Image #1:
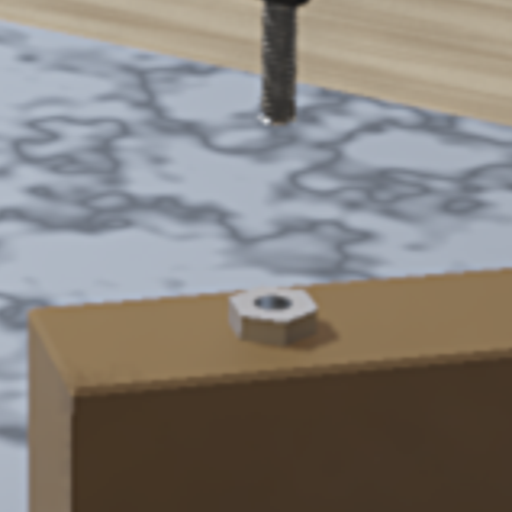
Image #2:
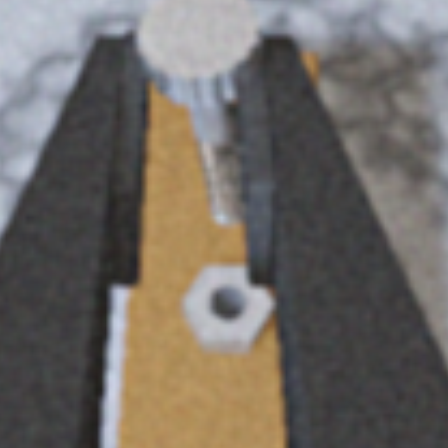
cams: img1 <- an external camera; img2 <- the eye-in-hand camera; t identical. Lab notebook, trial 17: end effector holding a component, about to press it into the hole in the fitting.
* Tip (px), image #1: (278, 121)
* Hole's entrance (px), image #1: (273, 303)
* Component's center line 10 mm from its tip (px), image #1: (279, 45)
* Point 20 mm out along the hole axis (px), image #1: (276, 160)
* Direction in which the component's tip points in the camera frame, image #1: [-0.01, 0.98, 0.20]
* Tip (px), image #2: (232, 207)
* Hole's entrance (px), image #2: (227, 303)
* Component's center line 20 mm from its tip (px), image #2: (213, 110)
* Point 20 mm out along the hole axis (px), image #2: (231, 230)
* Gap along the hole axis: 25.4 mm
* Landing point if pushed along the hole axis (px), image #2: (227, 302)
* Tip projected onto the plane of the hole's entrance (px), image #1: (273, 302)
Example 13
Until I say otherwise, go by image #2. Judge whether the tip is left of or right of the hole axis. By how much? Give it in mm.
0.0 mm
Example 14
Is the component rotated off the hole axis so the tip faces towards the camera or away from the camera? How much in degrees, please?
1.2 degrees towards
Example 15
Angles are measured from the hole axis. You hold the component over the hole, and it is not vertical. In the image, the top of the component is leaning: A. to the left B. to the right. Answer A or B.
A
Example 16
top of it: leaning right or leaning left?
left
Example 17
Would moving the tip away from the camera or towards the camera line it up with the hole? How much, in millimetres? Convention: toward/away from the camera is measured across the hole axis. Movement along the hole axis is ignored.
0.1 mm towards
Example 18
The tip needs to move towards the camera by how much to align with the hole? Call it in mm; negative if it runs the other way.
0.1
